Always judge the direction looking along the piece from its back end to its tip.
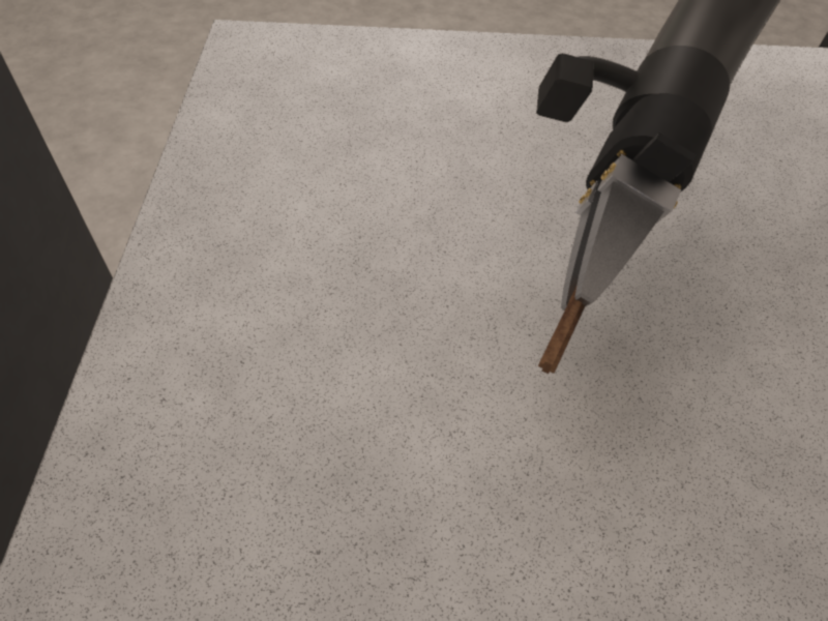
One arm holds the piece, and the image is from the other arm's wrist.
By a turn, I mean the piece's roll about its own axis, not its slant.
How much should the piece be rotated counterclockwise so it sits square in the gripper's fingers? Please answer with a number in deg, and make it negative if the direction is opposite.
17
